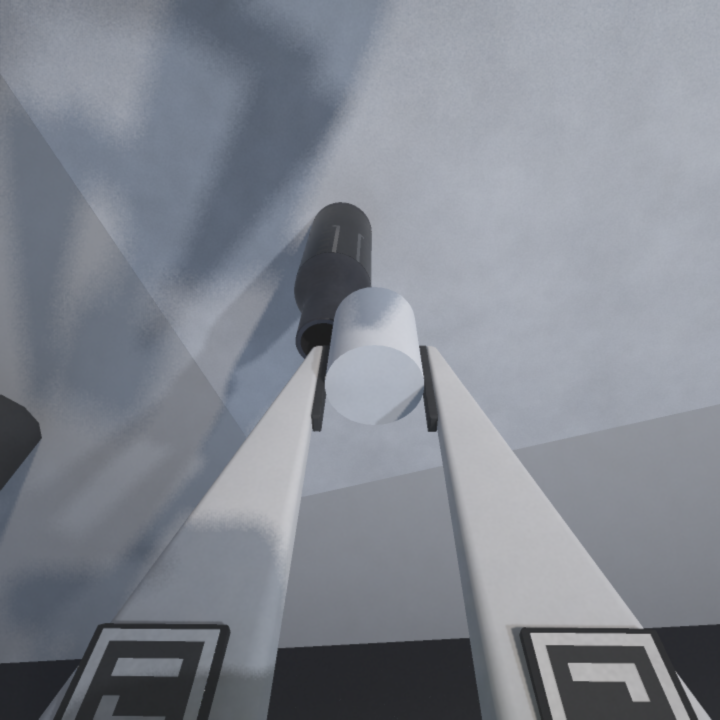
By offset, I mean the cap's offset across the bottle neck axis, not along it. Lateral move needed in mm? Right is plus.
-14.0 mm

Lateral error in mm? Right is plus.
14.0 mm

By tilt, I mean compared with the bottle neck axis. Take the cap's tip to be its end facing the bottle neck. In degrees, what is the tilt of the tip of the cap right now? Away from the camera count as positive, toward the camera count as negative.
+2°

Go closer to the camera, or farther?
Farther.

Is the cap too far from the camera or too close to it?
Too close to the camera, by 9.5 mm.
